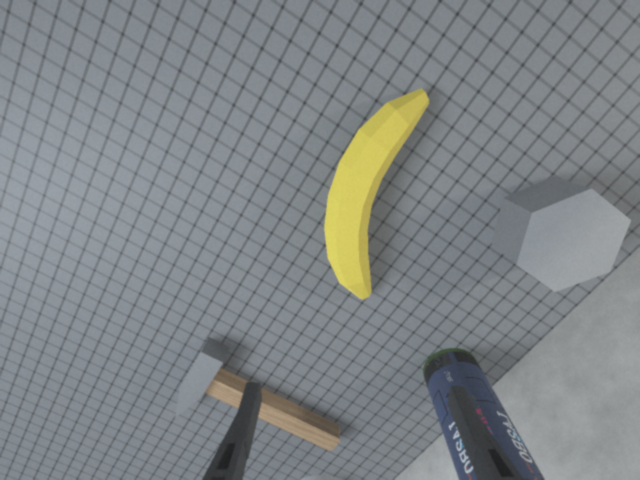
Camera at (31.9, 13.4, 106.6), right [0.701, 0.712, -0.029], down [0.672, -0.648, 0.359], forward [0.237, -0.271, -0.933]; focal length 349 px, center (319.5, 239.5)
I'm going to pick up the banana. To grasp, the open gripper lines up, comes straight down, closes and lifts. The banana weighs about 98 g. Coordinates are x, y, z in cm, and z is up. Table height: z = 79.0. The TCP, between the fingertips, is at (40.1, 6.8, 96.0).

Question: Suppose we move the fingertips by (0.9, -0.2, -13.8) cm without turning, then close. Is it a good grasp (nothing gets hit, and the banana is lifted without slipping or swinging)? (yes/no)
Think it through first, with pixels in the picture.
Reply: Open fingertips: (300, 262) and (395, 263)
Their height above the table: 3.1 cm
Way in: clear.
Between the pads: nothing. They close 0.3 cm short of it.
Answer: no
